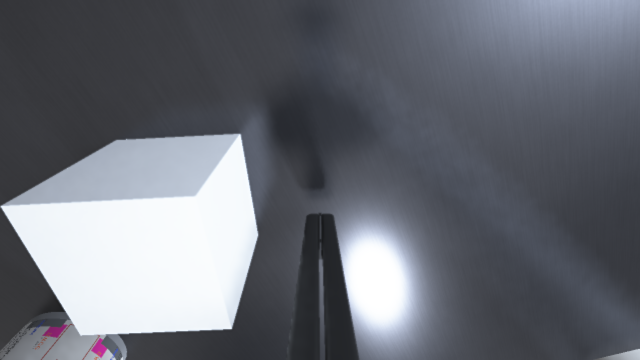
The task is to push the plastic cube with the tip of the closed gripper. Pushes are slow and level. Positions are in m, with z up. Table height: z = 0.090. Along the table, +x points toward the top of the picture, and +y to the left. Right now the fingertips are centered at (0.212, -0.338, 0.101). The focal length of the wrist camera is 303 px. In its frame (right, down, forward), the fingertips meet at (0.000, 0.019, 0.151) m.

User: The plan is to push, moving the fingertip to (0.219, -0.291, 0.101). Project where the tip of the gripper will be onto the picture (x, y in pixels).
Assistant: (223, 205)

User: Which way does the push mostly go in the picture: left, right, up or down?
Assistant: left

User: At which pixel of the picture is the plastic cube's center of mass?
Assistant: (168, 224)

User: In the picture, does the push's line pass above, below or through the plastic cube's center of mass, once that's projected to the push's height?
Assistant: Through it

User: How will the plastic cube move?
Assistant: It slides along with almost no turn.
